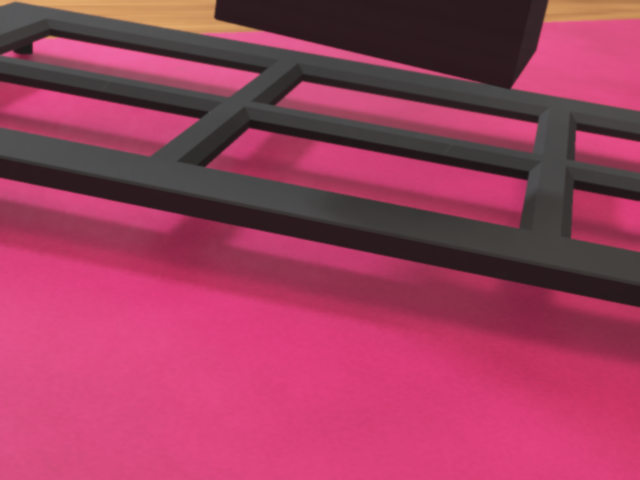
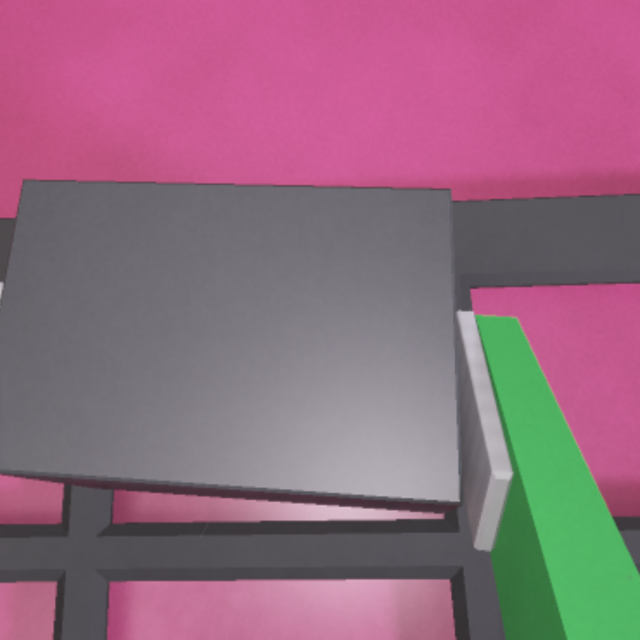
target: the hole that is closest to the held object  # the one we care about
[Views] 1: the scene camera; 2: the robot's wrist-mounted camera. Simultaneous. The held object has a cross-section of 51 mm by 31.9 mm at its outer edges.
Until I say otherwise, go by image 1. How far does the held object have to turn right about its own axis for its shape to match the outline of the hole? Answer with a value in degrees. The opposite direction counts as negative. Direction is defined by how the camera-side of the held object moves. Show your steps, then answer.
Across its bottom, its midline runs from (247, 5) to (524, 69)
Matched to the hole, that would run from (243, 7) to (525, 67)
So it's rolled about 4° left
=> 4
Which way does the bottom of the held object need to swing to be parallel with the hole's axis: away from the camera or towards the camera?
Towards
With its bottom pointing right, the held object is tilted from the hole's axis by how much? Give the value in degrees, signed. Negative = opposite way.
-2
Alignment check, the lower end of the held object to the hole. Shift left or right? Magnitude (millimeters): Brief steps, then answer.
Bottom at (382, 36), hole at (371, 161)
Gap along the axis ≈ 22.8 mm
Pushed straight in, it lands at (363, 159)
Its miss has a component of 8.0 px left
Scale that way ≈ 5.47 px/mm
Offset = 8.0 / 5.47 = 1.5 mm
=> Right, 1.5 mm
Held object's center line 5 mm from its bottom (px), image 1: (387, 8)
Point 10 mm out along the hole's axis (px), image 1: (379, 108)
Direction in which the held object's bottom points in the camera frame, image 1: [-0.16, 0.91, 0.39]
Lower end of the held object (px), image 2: (270, 385)
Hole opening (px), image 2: (271, 400)
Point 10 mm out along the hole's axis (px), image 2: (267, 394)
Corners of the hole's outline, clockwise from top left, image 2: (119, 295), (423, 286), (446, 519), (107, 523)
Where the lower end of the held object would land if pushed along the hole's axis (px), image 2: (280, 399)
